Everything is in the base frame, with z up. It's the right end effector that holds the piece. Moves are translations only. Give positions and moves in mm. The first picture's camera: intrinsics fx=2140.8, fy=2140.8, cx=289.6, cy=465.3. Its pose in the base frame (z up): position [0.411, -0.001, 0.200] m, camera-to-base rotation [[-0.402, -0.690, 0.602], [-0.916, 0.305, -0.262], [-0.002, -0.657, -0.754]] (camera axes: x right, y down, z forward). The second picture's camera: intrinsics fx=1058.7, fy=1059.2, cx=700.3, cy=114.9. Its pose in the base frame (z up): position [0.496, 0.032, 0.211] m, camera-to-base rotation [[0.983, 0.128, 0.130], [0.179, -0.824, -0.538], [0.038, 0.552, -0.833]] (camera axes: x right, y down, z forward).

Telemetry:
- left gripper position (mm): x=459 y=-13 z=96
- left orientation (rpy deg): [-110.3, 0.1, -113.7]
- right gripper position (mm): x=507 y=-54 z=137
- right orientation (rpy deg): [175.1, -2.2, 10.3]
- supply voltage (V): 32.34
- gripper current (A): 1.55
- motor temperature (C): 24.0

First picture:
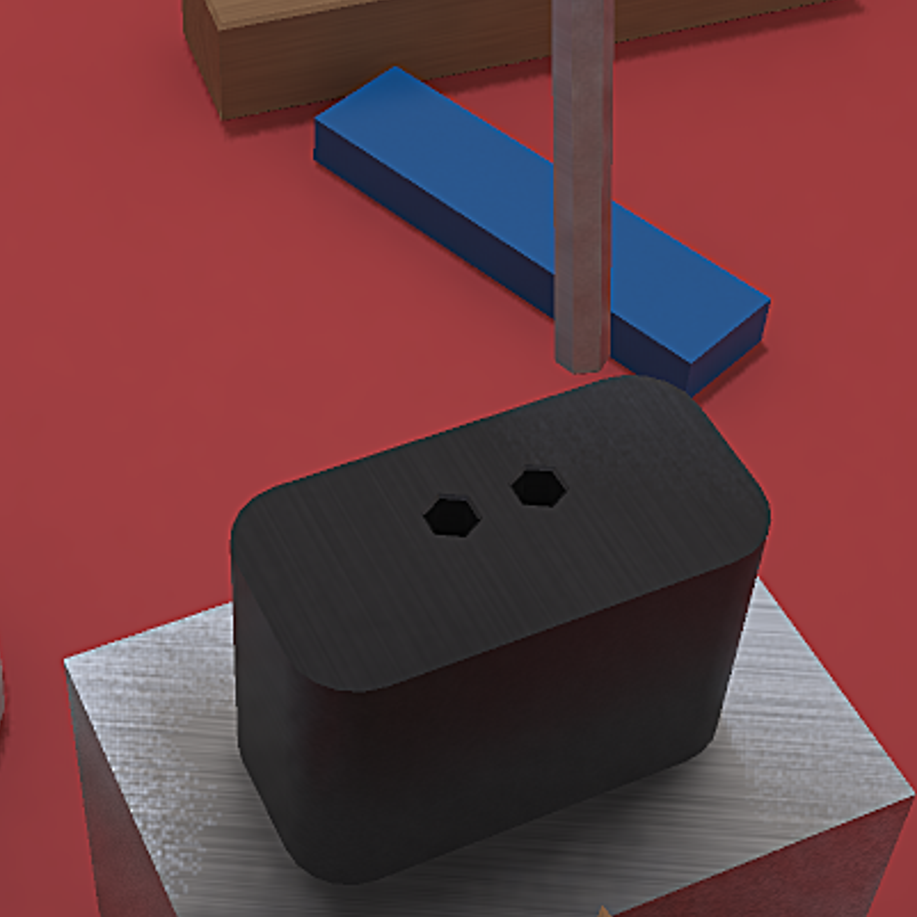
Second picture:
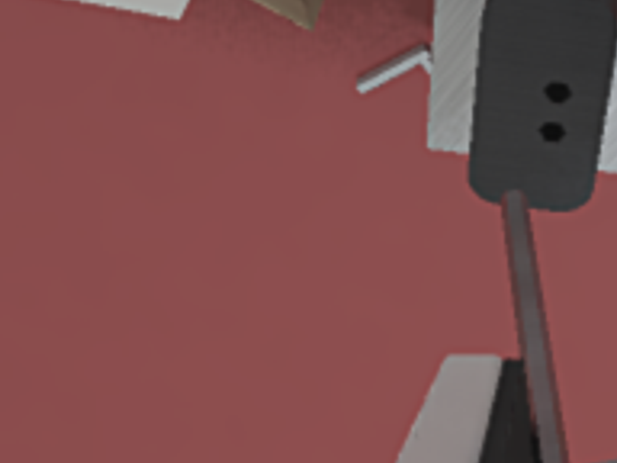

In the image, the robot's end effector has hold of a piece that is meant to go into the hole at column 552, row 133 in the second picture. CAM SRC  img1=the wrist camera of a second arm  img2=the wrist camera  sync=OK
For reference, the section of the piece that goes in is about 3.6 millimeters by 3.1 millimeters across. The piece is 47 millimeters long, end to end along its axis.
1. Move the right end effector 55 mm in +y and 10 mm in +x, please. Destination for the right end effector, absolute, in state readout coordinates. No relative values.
x=517 y=1 z=137
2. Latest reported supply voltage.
32.34 V
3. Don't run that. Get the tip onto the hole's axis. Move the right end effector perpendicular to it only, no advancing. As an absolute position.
x=511 y=-54 z=137
